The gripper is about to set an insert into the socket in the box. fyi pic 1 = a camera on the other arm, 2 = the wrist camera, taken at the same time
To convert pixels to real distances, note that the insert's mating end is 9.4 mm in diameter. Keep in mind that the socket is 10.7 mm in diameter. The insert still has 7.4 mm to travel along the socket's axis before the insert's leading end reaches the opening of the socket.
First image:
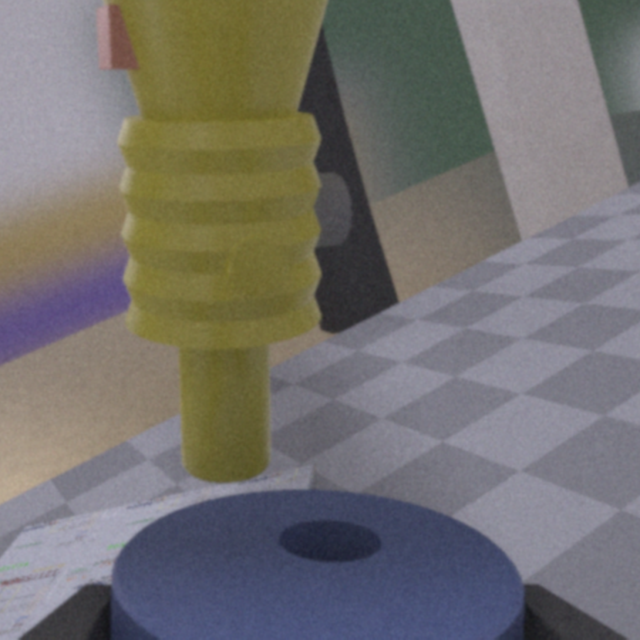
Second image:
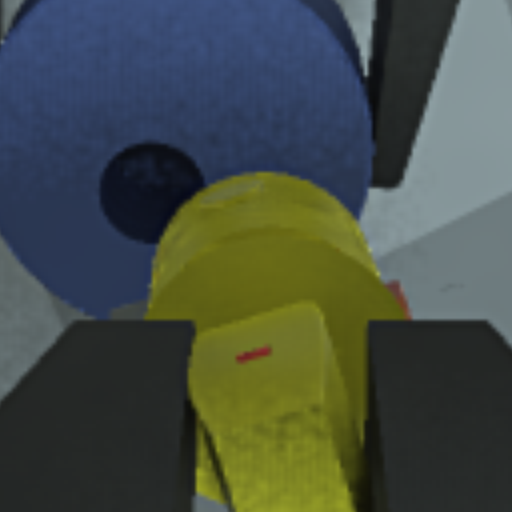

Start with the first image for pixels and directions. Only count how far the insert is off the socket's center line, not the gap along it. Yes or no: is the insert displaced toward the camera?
No
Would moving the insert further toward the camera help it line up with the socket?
Yes
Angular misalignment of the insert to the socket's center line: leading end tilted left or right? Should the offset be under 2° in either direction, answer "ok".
ok
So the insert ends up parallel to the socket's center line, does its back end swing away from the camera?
yes
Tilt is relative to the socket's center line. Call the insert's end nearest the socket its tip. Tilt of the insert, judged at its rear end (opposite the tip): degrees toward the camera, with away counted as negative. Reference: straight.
10°
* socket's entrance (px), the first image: (329, 539)
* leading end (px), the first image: (226, 462)
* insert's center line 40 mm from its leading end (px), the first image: (218, 75)
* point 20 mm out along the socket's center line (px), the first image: (332, 346)
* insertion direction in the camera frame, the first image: [-0.01, 1.00, 0.02]
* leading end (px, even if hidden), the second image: (258, 245)
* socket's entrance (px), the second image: (152, 193)
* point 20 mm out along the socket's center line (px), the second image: (139, 269)
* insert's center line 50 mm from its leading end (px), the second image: (276, 388)
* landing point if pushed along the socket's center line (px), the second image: (259, 218)
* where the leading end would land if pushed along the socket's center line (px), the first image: (226, 532)
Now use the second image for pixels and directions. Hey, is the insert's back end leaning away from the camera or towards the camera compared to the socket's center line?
towards
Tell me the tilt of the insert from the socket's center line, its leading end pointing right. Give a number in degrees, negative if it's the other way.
-1
